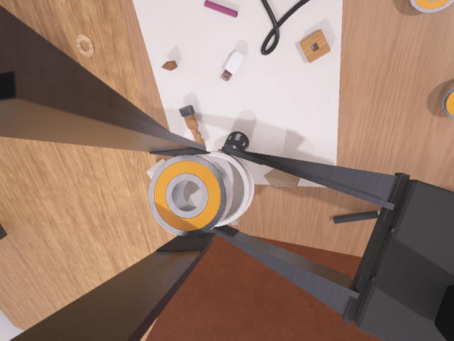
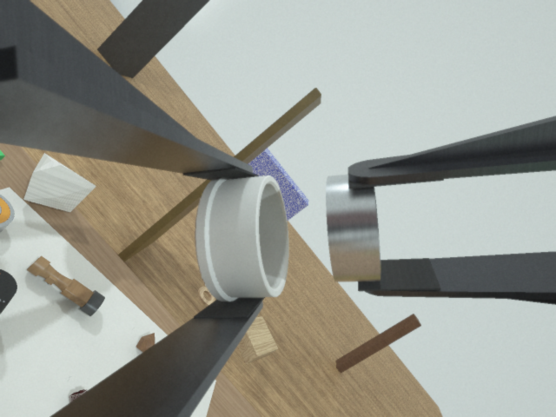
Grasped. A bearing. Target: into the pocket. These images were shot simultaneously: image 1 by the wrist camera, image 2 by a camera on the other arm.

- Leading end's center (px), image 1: (196, 192)
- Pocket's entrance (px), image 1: (211, 189)
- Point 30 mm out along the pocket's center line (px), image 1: (198, 192)
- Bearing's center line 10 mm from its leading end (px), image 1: (191, 194)
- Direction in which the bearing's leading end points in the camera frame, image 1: [0.19, 0.00, 0.98]
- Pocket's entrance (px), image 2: (275, 235)
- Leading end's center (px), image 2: (332, 228)
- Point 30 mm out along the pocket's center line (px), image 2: (342, 231)
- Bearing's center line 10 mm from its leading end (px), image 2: (355, 226)
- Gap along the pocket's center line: 26 mm
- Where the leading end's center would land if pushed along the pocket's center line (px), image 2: (276, 231)
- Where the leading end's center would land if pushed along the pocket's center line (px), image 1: (207, 189)

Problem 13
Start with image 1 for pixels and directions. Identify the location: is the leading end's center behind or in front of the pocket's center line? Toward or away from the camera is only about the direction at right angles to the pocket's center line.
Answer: Behind

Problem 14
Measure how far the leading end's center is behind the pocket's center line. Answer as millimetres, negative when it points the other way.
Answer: 3

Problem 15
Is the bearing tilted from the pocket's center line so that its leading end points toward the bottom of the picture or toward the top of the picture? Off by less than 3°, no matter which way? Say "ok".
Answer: ok
